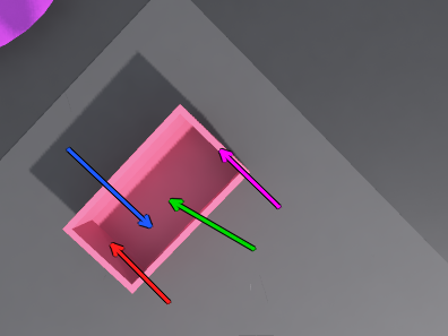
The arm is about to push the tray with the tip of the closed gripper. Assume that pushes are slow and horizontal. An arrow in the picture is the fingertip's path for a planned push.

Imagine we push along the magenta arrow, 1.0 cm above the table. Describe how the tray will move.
It slides, and turns counterclockwise by about 25° (seen from above).
